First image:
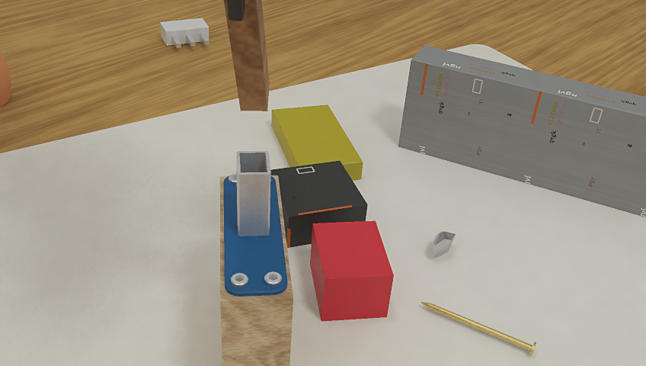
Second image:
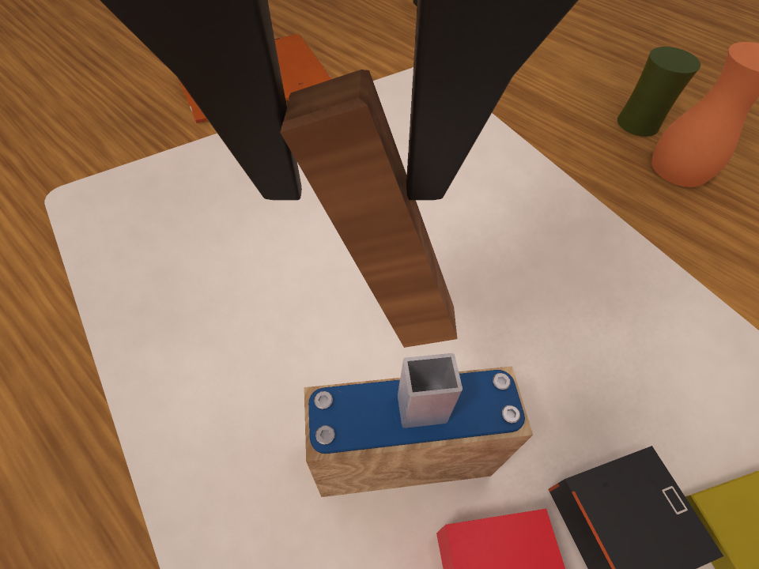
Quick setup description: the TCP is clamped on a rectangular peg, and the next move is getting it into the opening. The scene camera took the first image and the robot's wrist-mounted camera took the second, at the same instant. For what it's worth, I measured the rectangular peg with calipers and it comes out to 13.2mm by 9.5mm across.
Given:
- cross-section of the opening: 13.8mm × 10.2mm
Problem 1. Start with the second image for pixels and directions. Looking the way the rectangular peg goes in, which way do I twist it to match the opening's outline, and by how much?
Counterclockwise, 7°
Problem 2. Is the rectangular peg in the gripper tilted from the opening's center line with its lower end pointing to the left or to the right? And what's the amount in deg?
Right, 20 deg
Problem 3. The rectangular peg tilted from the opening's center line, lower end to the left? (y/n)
No
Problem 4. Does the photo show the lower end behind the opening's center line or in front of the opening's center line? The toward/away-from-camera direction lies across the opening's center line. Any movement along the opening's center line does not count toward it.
In front
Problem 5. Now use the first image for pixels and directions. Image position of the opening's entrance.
x=253, y=162
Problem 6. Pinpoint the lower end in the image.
x=255, y=98
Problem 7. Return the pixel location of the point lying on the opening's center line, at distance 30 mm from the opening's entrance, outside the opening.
x=253, y=93
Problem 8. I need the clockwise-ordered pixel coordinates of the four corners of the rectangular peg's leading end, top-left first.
x=245, y=86, x=267, y=86, x=265, y=110, x=243, y=110
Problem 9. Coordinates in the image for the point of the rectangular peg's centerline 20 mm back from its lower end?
x=250, y=58
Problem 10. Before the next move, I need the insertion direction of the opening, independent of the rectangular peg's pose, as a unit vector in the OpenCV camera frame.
[-0.06, 0.82, 0.58]
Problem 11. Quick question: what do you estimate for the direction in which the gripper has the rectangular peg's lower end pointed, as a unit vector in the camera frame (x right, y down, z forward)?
[0.01, 0.57, 0.82]
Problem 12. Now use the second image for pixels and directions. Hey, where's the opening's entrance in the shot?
x=432, y=374
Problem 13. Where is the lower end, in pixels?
x=430, y=328
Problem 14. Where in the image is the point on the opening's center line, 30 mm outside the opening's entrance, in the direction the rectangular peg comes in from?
x=446, y=325
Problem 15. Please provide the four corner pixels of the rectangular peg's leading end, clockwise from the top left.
x=407, y=319, x=451, y=311, x=454, y=338, x=408, y=345
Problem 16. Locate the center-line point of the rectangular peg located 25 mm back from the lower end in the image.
x=401, y=266
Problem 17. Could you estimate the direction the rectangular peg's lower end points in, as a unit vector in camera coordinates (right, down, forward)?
[0.32, 0.58, 0.75]
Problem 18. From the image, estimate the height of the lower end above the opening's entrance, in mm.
30.0 mm
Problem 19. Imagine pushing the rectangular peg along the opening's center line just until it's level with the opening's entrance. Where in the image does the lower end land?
x=418, y=377
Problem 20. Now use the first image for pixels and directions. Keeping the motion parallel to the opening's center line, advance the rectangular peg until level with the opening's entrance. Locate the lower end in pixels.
x=254, y=168
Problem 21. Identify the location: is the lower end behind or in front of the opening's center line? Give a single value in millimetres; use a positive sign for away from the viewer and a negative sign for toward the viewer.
-4.3
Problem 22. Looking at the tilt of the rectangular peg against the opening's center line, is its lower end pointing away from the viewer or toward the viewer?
Away
